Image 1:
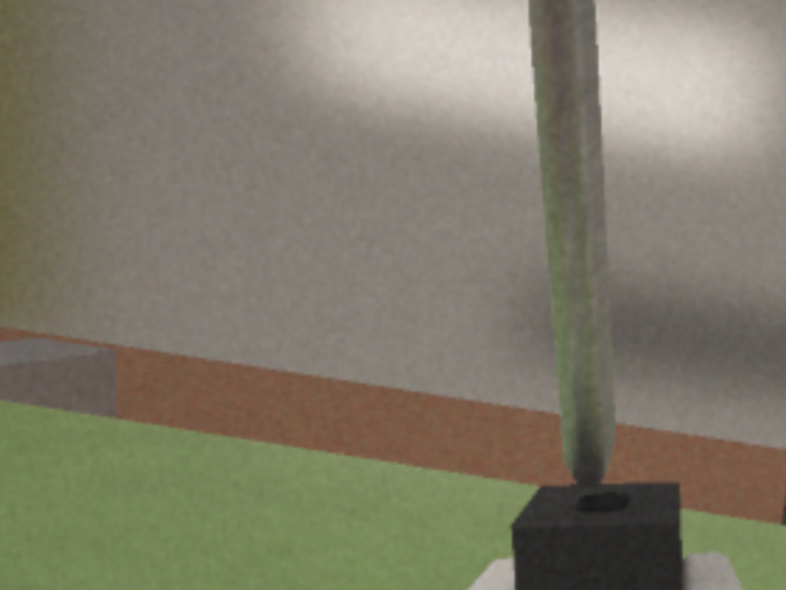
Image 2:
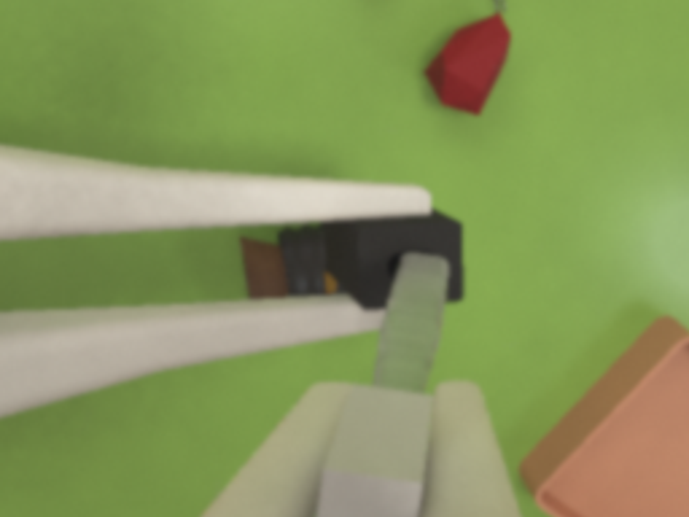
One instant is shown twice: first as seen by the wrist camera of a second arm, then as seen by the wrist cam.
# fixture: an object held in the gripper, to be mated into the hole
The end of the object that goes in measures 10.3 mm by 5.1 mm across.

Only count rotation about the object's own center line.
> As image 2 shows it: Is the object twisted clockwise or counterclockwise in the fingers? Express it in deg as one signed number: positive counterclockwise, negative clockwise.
-10
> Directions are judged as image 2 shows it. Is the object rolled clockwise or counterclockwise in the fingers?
clockwise
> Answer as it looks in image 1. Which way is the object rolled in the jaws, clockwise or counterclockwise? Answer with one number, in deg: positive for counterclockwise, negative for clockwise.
-10
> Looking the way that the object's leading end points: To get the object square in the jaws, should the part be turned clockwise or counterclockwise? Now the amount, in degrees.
10° counterclockwise
